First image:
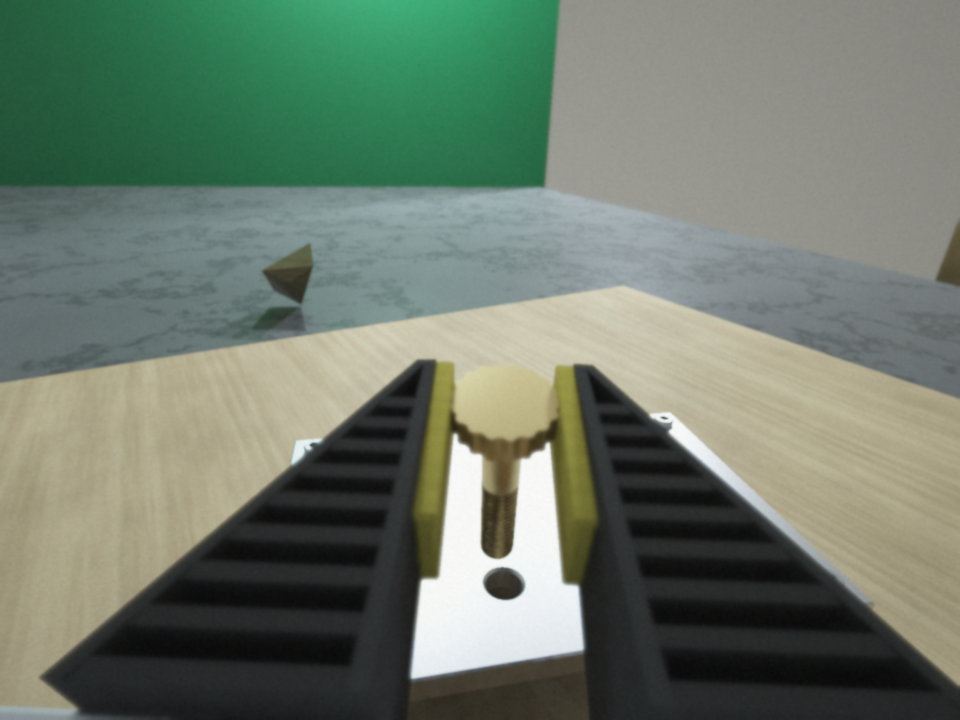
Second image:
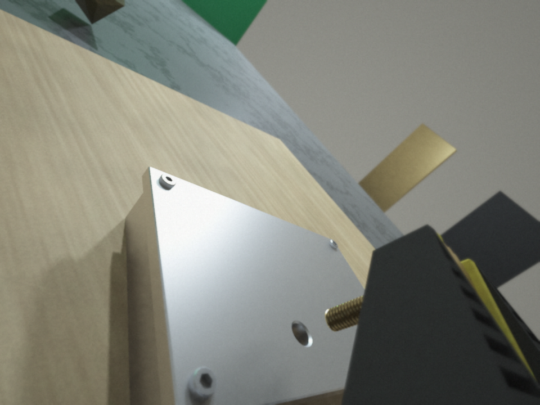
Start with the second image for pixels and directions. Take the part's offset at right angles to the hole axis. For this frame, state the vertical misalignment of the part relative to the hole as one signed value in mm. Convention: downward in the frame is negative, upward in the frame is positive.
-2.0 mm

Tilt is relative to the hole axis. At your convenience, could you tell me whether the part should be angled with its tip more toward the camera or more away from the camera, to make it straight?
Toward

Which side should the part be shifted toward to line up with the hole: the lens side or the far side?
the far side

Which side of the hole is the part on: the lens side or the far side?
the lens side

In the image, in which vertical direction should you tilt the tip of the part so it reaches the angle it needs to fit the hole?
Down

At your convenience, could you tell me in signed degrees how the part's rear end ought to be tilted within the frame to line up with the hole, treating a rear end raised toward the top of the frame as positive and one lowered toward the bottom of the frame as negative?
+12°

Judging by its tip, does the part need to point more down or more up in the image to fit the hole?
down
